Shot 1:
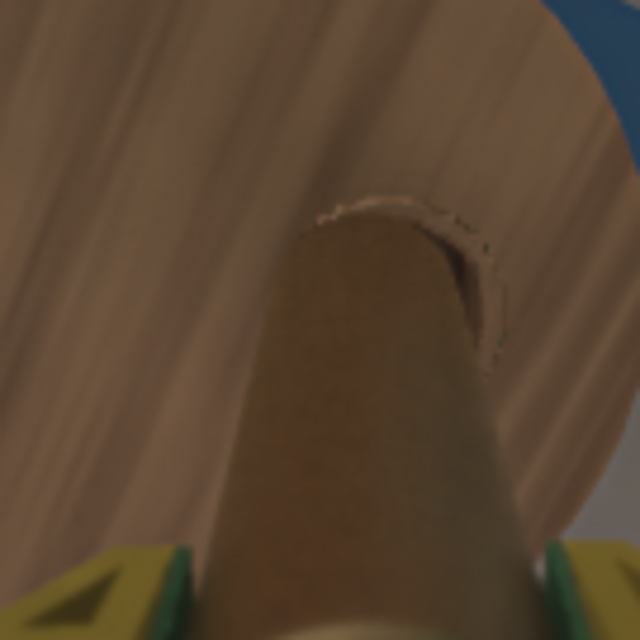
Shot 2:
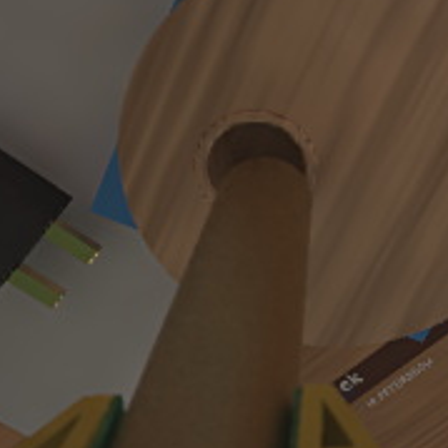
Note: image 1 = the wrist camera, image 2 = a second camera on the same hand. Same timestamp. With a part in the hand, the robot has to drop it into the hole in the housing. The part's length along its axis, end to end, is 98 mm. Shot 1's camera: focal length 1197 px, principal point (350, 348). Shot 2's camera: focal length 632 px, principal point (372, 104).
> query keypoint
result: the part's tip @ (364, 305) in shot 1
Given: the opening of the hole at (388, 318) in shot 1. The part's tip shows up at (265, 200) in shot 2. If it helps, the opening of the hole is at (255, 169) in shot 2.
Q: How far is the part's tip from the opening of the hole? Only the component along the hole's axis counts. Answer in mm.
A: 9.7 mm
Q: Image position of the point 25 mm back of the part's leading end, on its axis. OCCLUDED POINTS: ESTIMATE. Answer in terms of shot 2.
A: (254, 248)
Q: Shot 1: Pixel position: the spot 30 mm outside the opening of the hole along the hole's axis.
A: (400, 396)
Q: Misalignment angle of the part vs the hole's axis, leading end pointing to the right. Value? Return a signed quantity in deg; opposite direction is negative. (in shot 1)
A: 1
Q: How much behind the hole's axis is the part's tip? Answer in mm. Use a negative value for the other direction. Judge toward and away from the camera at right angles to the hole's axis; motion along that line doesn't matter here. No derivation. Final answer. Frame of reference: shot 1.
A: -5.4
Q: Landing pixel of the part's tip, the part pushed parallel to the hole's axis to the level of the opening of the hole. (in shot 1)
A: (362, 284)
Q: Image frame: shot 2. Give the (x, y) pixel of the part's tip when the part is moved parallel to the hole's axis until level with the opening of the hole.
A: (269, 185)
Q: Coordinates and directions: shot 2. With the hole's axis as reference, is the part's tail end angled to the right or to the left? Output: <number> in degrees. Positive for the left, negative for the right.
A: -1
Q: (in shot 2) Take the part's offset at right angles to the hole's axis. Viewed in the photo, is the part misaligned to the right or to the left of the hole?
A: Right
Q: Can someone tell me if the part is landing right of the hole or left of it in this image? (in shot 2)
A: It's landing right of it.
